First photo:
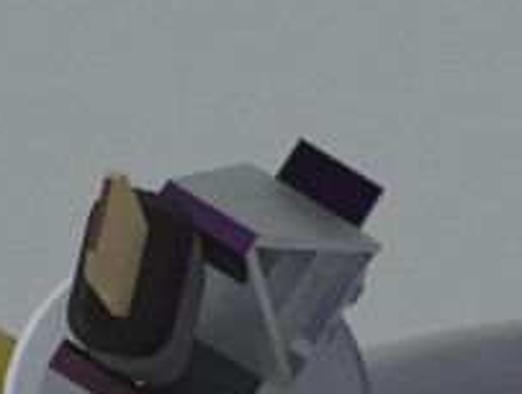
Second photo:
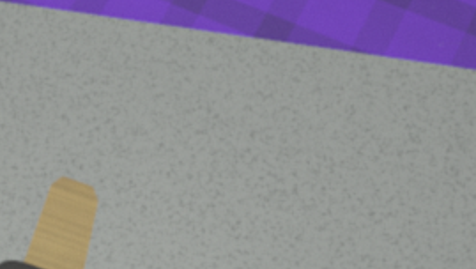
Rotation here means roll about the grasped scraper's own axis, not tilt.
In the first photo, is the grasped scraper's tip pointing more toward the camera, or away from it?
Toward

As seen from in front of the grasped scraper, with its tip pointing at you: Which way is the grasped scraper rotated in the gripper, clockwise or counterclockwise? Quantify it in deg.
Counterclockwise, 19.3 deg

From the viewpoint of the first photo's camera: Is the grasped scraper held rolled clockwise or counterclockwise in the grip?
Counterclockwise
